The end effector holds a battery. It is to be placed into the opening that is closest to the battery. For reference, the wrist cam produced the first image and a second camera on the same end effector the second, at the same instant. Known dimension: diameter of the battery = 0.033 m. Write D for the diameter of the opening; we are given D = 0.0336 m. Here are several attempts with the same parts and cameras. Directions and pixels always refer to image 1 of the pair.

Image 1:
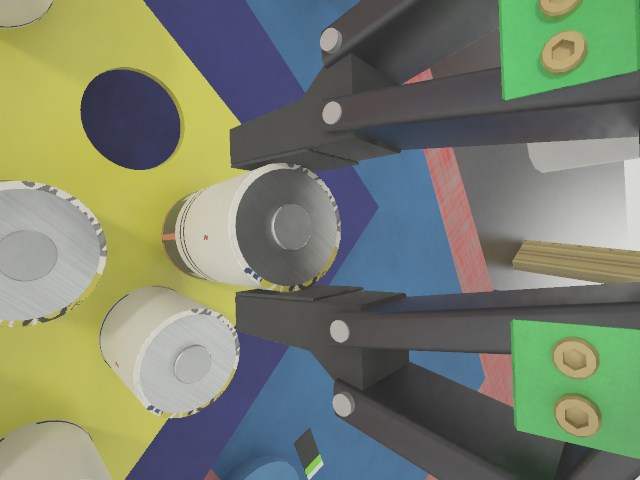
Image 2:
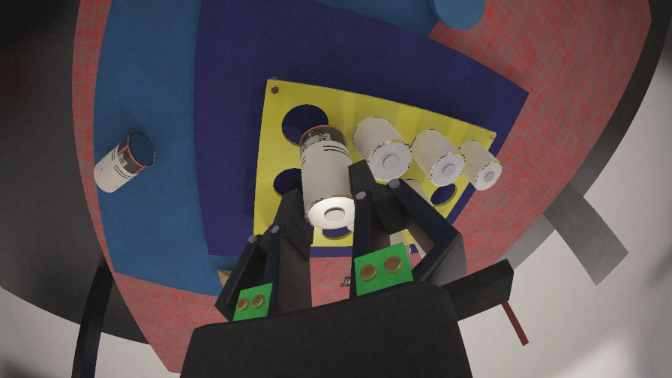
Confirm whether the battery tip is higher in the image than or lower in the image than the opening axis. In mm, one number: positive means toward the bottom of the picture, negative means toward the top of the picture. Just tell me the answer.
7
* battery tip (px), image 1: (206, 235)
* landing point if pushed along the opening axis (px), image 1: (200, 233)
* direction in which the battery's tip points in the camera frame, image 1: [-0.58, 0.02, 0.82]
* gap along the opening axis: 5 mm

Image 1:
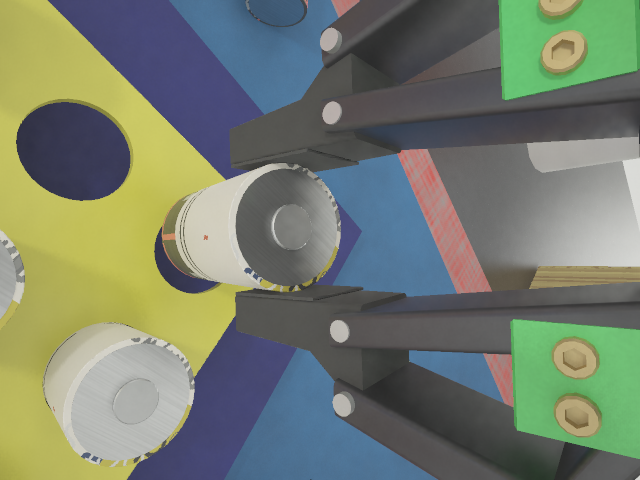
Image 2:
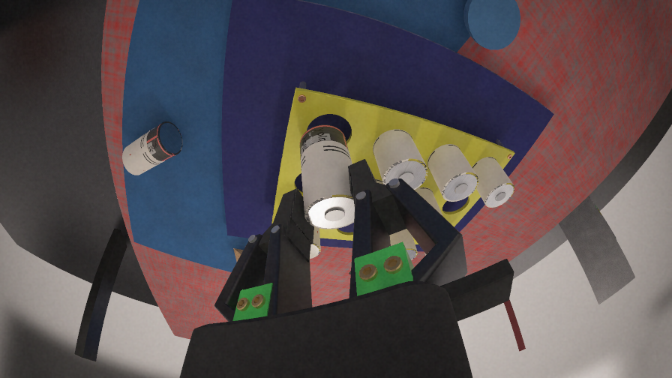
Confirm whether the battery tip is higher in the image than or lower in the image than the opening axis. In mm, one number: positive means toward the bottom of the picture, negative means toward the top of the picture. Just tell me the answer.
-6
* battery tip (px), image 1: (206, 235)
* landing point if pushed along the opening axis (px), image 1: (197, 236)
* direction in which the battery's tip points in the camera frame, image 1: [-0.58, 0.02, 0.82]
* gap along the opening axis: 8 mm
